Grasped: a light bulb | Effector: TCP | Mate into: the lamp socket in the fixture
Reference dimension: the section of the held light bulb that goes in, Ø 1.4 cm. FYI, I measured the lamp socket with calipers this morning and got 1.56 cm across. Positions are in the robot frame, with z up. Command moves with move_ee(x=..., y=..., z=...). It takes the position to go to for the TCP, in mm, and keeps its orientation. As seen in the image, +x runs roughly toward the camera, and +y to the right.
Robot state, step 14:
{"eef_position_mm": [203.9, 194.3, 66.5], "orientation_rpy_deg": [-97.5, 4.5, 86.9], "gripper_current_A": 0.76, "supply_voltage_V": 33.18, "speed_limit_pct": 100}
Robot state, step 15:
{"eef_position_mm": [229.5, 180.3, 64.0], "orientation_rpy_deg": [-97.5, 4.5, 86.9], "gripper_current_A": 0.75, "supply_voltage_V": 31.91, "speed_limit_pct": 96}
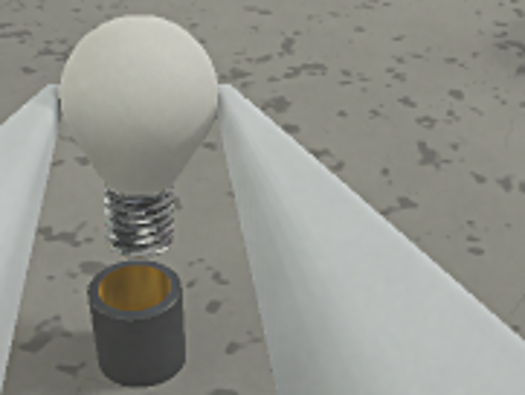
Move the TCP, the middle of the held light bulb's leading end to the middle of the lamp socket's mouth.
move_ee(x=225.6, y=178.3, z=49.0)
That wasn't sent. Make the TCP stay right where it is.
move_ee(x=229.5, y=180.3, z=64.0)
